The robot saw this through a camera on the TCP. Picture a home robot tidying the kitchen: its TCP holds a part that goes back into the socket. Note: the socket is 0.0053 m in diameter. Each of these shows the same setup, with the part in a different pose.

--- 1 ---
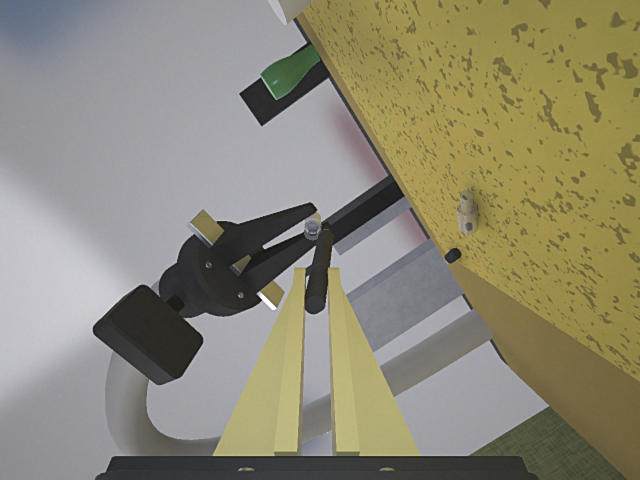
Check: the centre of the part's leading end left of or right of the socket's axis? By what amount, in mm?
right, 8.5 mm
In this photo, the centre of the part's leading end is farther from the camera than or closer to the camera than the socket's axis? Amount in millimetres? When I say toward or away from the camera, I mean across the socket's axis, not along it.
0.0 mm
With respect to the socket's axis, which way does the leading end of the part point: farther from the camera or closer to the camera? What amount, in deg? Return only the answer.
farther, 2.2 degrees
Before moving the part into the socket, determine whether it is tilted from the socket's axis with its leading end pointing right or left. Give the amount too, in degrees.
right, 5.1 degrees
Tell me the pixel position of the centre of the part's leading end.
(326,232)

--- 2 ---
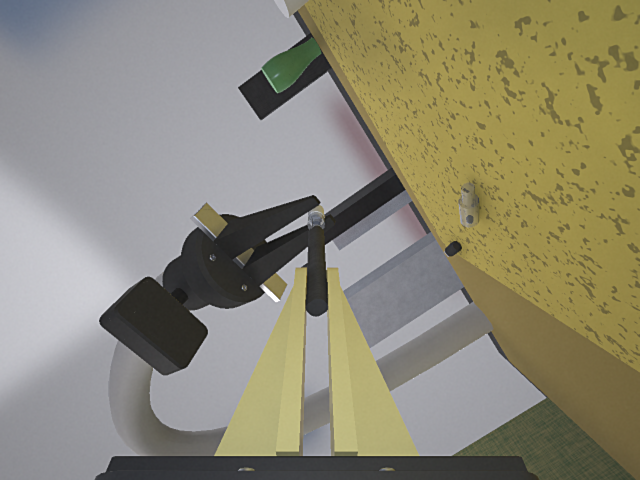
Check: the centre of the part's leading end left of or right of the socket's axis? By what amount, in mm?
0.0 mm
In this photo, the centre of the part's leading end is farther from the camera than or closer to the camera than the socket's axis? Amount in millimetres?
0.0 mm
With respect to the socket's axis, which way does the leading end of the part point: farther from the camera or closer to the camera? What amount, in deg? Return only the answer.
closer, 0.1 degrees
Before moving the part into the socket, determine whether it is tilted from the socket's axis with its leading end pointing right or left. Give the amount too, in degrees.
left, 0.2 degrees
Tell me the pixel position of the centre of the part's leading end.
(316,227)
